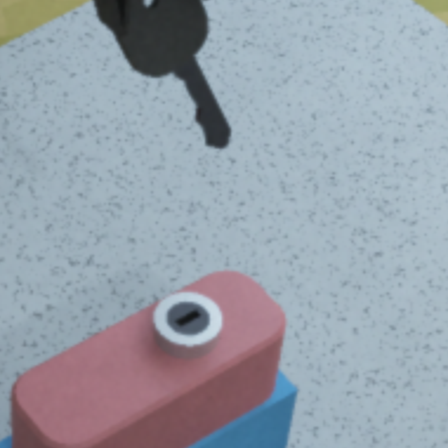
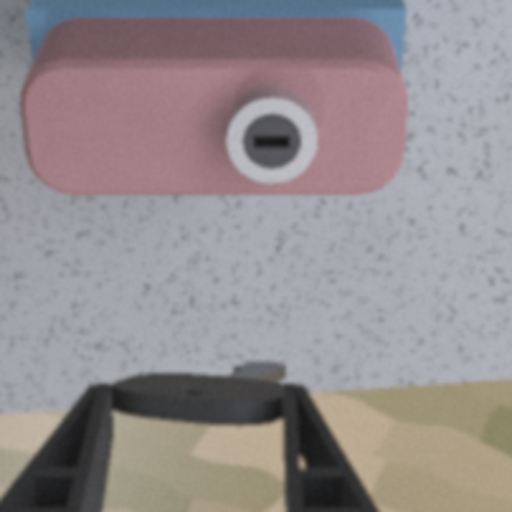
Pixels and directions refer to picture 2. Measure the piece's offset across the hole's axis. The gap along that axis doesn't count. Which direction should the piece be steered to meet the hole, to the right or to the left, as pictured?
It should be steered to the right.
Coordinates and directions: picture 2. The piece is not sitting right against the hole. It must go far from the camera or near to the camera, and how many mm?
Near to the camera, by 8.2 mm.
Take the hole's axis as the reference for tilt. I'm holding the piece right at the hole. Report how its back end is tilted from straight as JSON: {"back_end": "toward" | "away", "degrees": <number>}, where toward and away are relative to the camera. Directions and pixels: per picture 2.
{"back_end": "toward", "degrees": 28}
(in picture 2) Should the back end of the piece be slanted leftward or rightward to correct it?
It should be slanted rightward.
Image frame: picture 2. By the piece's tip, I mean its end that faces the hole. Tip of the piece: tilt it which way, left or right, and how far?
14° to the left
